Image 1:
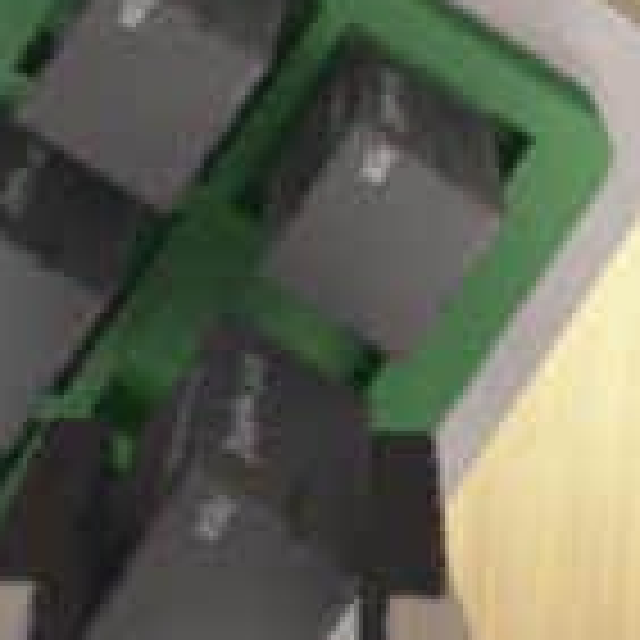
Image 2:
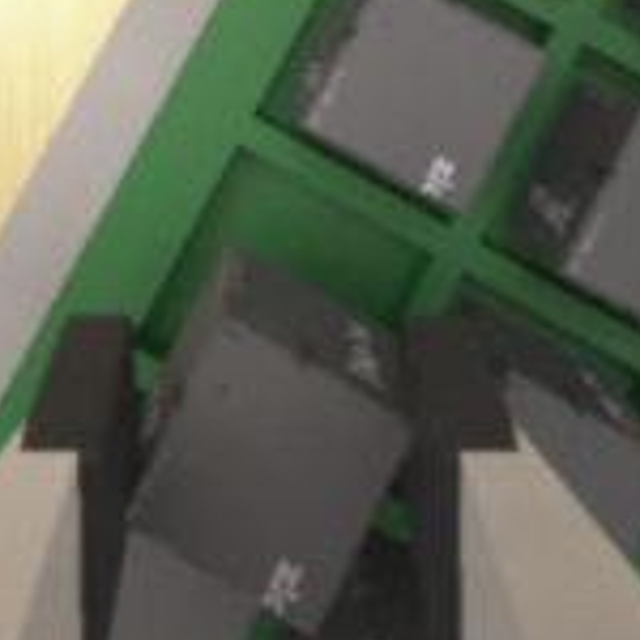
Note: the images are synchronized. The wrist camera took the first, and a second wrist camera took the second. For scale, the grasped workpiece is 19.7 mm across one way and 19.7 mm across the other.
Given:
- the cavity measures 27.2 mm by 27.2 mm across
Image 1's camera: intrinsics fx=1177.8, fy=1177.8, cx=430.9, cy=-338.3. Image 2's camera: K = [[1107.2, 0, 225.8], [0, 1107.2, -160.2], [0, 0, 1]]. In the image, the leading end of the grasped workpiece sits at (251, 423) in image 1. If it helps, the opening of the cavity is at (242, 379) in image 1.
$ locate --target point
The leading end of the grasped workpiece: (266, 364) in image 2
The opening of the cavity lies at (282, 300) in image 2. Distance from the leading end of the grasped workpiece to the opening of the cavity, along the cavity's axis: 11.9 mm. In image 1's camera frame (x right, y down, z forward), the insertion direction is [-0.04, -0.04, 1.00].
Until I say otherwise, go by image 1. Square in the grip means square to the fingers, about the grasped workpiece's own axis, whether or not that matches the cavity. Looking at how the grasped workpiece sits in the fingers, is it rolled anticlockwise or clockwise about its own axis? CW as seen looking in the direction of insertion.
clockwise

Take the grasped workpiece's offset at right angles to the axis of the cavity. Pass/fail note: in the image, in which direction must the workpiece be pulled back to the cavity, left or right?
Left

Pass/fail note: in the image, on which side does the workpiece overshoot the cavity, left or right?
Right

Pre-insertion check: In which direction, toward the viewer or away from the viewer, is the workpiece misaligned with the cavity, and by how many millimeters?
Toward the viewer, 3 mm

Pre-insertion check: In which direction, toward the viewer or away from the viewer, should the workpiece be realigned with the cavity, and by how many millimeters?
Away from the viewer, 3 mm

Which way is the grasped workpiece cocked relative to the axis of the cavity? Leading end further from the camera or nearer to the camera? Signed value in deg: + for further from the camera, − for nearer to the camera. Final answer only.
0
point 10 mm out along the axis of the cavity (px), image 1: (232, 436)
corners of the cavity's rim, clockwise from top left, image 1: (210, 229), (397, 346), (274, 528), (87, 413)
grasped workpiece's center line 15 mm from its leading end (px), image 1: (234, 526)
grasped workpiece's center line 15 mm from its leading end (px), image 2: (267, 424)
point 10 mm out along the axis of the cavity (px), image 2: (285, 329)
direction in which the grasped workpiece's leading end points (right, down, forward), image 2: [0.03, 0.09, 1.00]
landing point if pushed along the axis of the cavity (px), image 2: (265, 326)
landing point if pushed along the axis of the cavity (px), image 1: (262, 356)
